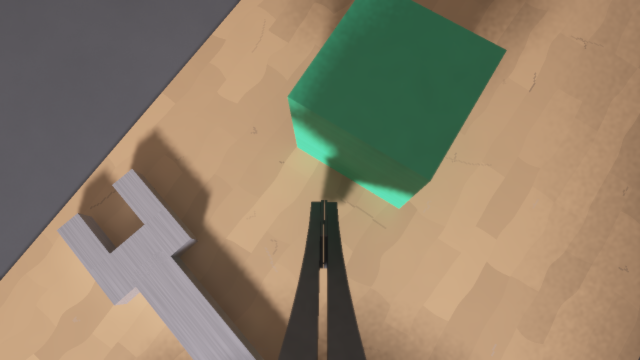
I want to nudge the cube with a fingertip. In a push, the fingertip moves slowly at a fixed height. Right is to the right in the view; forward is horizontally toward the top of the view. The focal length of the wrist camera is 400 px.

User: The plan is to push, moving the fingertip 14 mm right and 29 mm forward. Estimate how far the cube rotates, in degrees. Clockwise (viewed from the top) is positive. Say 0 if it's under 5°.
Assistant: 0
